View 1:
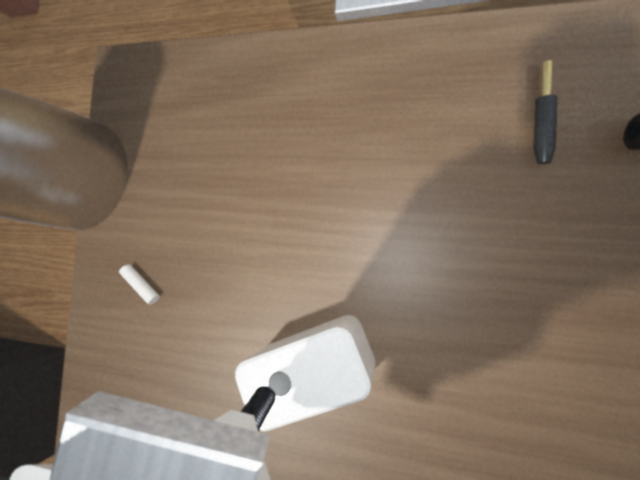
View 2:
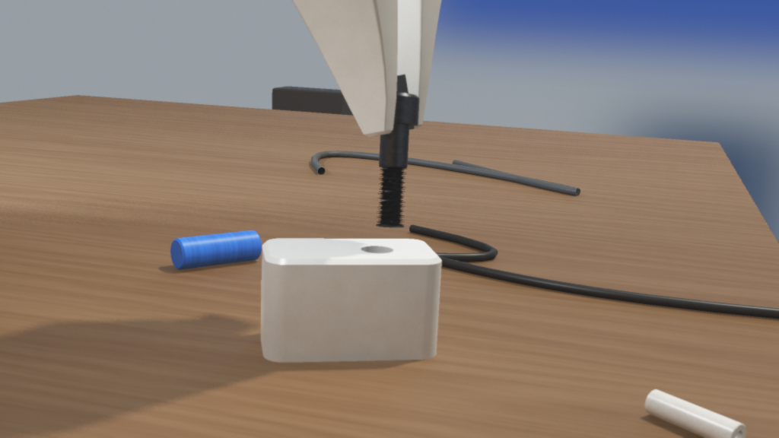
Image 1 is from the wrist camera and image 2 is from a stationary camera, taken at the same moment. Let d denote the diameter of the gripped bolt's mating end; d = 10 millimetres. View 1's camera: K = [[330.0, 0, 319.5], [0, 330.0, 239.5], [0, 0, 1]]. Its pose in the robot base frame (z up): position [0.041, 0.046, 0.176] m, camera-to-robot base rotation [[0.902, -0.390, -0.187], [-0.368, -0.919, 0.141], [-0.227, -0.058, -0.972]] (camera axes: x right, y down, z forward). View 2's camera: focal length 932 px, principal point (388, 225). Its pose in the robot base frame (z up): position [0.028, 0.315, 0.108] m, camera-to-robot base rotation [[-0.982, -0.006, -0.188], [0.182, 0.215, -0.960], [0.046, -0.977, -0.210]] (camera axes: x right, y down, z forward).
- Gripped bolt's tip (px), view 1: (265, 395)
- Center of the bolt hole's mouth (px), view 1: (279, 383)
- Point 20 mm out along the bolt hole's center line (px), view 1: (261, 403)
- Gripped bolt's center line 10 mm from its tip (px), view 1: (256, 410)
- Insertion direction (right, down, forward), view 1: [0.23, 0.06, 0.97]
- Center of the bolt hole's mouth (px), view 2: (377, 249)
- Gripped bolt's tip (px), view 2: (390, 227)
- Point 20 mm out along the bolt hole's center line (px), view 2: (379, 191)
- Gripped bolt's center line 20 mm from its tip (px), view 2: (393, 167)
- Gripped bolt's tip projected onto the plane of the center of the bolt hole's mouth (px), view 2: (389, 248)
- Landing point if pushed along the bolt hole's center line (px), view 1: (272, 388)
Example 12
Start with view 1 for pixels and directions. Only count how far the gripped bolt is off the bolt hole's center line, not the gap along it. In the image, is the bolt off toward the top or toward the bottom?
Bottom
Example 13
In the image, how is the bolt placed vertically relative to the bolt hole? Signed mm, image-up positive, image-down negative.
-2.5 mm
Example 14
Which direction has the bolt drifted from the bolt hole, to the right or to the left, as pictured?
It has drifted to the left.
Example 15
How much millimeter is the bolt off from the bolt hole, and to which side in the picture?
3.5 mm to the left
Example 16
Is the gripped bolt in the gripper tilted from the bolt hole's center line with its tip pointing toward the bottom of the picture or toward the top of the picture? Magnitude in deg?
Up, 9.6 degrees
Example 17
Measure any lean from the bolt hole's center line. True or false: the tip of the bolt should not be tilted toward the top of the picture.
True
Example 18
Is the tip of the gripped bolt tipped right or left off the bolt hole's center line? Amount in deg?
Left, 1.8 degrees
